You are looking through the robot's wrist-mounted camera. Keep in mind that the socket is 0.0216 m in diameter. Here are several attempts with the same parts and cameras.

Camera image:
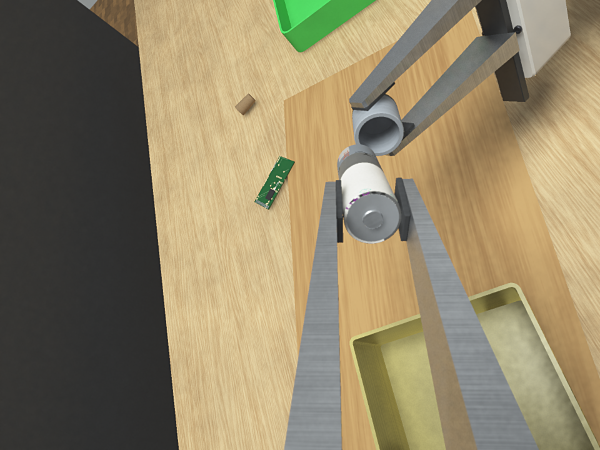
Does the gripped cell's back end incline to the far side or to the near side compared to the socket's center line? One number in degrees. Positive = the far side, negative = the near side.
-16.6

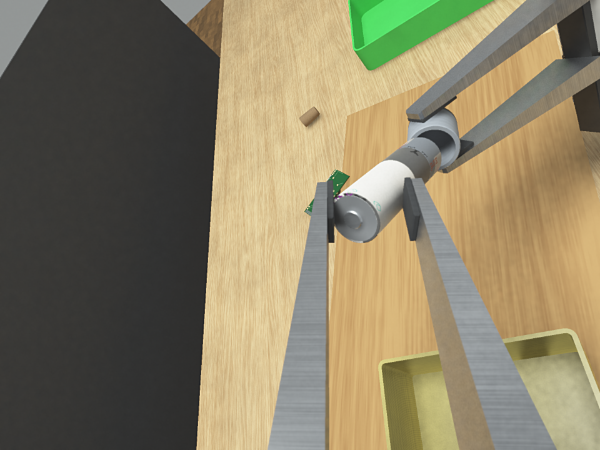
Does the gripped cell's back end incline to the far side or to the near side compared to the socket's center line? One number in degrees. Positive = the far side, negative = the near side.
-10.0

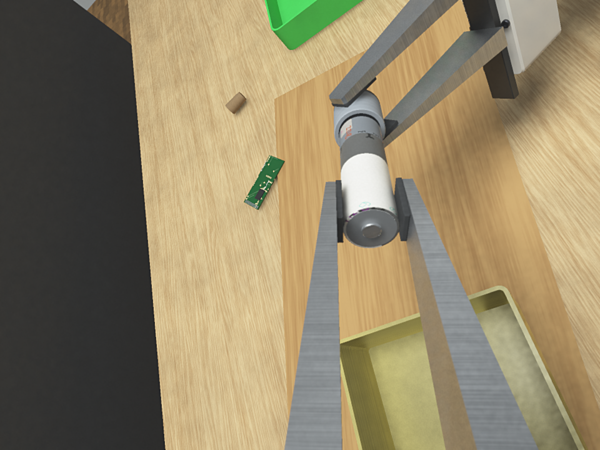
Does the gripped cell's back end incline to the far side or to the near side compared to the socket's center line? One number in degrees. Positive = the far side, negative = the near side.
0.0
